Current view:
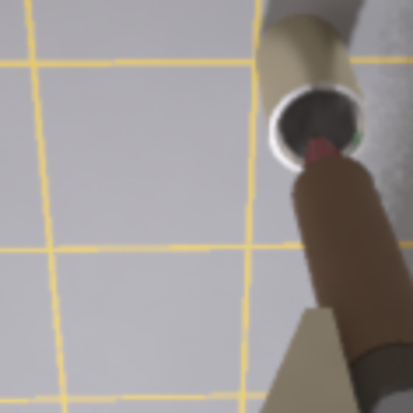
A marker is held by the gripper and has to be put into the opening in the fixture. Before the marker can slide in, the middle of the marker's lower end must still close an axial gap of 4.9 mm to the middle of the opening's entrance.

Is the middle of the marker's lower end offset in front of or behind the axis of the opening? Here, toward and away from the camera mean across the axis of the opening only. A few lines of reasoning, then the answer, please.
Leading end at (314, 134), opening at (319, 129)
Gap along the axis ≈ 4.9 mm
Pushed straight in, it lands at (312, 124)
Its miss has a component of 7.2 px toward the viewer
Scale that way ≈ 3.89 px/mm
Offset = 7.2 / 3.89 = 1.9 mm
Answer: In front
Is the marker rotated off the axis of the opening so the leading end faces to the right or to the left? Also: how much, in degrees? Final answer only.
Left, 1 degree
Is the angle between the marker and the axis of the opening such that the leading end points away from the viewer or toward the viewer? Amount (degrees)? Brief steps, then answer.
If it were straight, the marker would be seen about 29° from end-on
It's seen about 25° from end-on
Its back end leans 29 - 25 = 4° toward the viewer, so its leading end points away from the viewer
Answer: Away, 4 degrees
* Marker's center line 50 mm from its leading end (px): (349, 244)
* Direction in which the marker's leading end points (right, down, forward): [-0.03, -0.54, 0.84]
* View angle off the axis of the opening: 29 degrees
